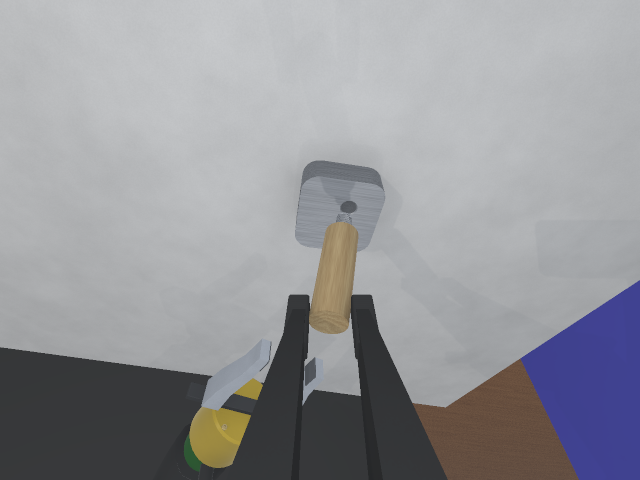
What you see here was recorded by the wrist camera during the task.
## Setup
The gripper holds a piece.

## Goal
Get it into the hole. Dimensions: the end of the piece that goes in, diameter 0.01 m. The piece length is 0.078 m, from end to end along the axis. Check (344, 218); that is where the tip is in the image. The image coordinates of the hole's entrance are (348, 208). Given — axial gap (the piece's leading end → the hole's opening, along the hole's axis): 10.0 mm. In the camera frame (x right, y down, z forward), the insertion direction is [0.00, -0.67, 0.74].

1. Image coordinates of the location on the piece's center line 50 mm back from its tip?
(335, 277)
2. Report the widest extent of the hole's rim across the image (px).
16 px
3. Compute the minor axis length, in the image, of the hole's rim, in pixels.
13 px
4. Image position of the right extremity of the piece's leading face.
(351, 218)
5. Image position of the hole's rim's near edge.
(348, 201)
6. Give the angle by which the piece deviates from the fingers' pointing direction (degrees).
14°
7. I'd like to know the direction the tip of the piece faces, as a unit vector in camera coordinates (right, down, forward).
[0.14, -0.66, 0.73]
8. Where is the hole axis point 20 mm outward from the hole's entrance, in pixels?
(350, 227)
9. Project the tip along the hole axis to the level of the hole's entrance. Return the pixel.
(343, 208)
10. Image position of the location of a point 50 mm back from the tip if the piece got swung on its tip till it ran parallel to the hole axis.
(349, 277)
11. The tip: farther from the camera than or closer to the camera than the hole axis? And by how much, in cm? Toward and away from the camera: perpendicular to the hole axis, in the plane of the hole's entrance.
Farther, 0.01 cm
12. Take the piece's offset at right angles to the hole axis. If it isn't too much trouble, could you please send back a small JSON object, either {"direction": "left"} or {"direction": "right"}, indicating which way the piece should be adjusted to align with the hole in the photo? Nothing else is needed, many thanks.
{"direction": "right"}
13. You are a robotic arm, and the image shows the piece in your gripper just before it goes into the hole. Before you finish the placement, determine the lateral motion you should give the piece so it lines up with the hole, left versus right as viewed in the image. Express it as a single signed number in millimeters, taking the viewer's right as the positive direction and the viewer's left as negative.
+3.4 mm
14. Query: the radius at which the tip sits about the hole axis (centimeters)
0.34 cm
